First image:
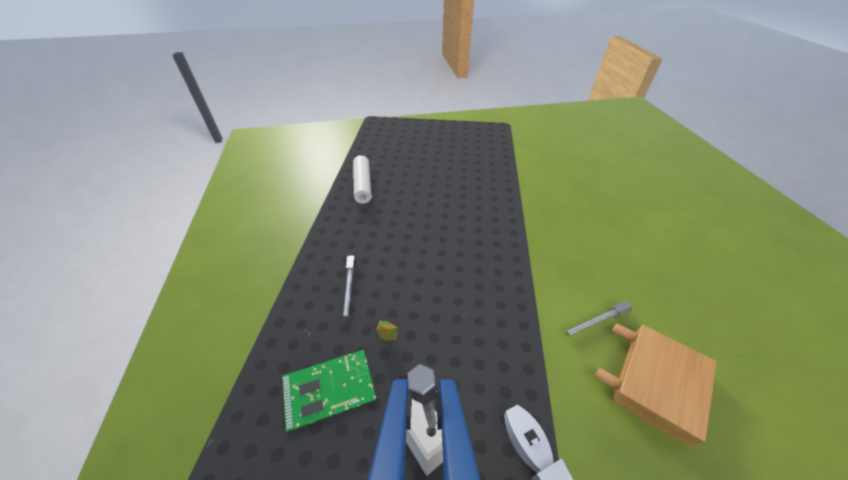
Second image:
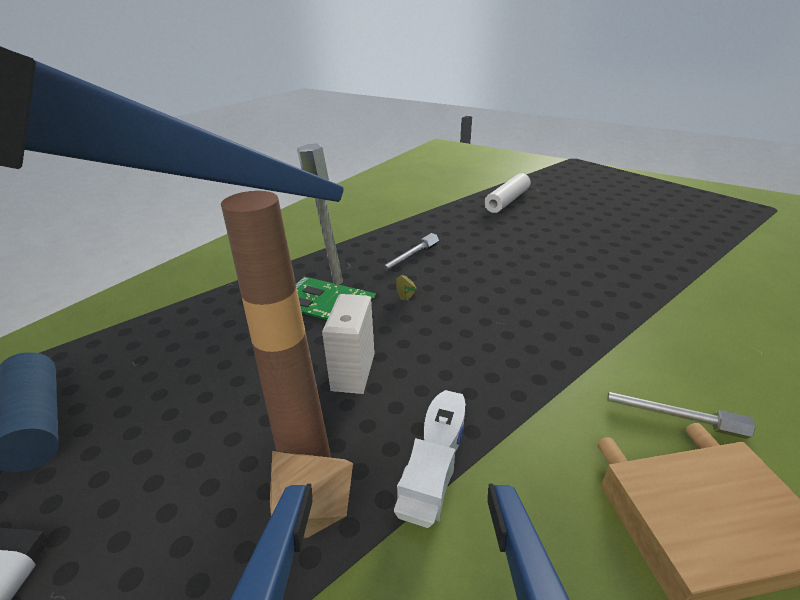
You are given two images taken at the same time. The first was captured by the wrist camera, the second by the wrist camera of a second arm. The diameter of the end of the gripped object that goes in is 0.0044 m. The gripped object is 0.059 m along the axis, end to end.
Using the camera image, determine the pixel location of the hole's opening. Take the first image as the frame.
(431, 431)

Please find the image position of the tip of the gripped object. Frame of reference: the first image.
(432, 422)

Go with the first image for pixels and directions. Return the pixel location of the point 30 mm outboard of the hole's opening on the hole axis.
(432, 411)

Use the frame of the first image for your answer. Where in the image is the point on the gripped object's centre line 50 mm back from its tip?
(423, 387)

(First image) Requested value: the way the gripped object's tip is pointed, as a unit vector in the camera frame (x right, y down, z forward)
[0.08, 0.66, 0.75]

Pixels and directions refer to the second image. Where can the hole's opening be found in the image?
(345, 318)

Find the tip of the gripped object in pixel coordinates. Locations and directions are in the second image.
(338, 282)

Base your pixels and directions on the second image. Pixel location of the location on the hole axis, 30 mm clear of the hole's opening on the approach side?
(340, 262)

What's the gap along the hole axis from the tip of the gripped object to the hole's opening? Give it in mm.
21 mm

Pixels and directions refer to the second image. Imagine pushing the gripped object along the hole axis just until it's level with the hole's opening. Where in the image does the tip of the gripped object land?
(342, 320)

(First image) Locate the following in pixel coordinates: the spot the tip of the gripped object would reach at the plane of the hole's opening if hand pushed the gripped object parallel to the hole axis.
(431, 435)

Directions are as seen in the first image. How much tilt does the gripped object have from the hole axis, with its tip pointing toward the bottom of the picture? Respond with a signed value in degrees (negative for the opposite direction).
-3

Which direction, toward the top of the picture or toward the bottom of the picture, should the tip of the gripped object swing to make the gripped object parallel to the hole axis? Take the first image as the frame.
down

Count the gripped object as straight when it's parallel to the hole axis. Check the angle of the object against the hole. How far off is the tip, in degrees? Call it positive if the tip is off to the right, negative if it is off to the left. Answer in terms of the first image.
+5°

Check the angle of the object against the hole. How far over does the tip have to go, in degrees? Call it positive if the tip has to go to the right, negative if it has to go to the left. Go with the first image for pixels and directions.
-5°

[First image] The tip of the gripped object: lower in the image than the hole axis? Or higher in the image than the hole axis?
lower

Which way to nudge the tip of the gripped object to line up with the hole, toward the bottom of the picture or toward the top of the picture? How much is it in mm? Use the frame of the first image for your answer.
up, 2 mm

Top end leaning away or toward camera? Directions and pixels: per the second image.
away

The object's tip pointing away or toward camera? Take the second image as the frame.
toward

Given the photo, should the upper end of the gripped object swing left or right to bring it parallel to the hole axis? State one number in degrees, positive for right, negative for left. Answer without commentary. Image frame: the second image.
5
